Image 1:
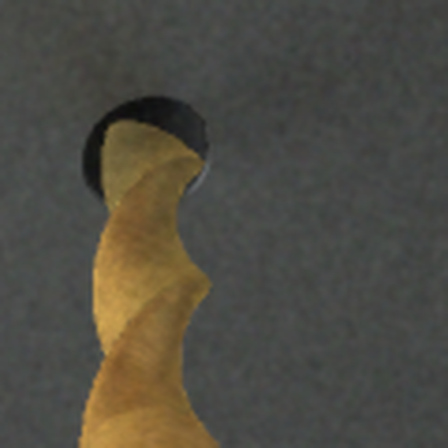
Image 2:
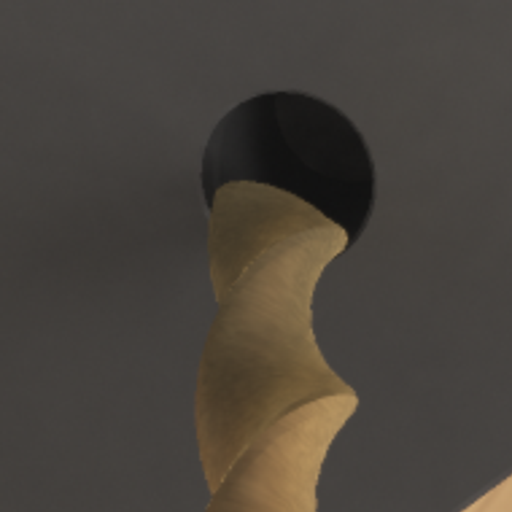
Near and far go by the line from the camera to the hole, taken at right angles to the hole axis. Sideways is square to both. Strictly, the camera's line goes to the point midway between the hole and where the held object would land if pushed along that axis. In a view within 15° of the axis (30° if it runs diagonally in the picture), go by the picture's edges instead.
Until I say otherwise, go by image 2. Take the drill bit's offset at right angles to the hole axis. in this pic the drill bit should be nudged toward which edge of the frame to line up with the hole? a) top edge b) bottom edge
a

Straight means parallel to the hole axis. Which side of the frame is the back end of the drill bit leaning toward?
Right

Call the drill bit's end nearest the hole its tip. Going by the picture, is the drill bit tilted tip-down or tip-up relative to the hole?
tip-up

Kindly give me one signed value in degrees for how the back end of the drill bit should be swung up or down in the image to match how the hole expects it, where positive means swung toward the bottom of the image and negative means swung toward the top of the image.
-7°

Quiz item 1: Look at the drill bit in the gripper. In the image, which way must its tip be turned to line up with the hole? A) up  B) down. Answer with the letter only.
B
